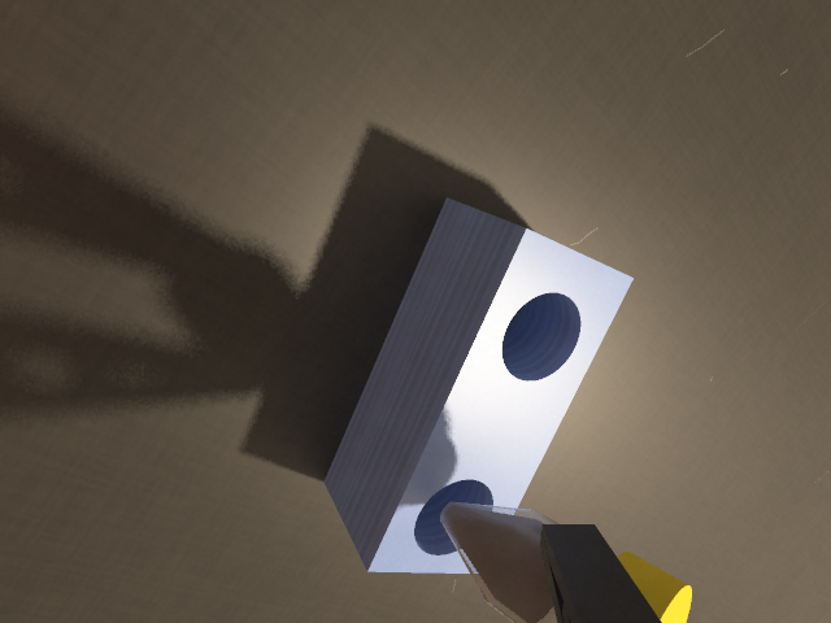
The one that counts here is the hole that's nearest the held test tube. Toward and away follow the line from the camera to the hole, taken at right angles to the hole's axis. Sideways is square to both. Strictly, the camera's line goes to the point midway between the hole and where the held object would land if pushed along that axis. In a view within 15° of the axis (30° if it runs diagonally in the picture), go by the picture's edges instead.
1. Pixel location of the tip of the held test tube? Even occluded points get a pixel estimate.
(447, 512)
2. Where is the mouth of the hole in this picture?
(454, 518)
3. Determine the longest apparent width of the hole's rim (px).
91 px
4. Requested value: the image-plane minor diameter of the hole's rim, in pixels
60 px
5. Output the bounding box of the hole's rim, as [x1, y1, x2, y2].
[414, 479, 493, 555]
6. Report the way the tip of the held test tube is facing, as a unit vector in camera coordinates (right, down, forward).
[-0.70, -0.26, 0.66]
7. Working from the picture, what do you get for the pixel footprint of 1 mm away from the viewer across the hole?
2.7
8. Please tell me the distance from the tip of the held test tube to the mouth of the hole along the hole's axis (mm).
4.7 mm
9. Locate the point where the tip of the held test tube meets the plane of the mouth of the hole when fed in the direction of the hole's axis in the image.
(438, 499)
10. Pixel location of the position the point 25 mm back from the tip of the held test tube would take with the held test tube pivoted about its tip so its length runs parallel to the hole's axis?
(509, 596)
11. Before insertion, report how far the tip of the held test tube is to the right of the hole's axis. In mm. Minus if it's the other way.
-0.5
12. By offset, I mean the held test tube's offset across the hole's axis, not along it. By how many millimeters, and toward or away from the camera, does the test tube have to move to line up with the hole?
8.8 mm away from the camera.
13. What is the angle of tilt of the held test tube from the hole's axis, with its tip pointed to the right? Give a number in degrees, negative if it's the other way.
-17.4
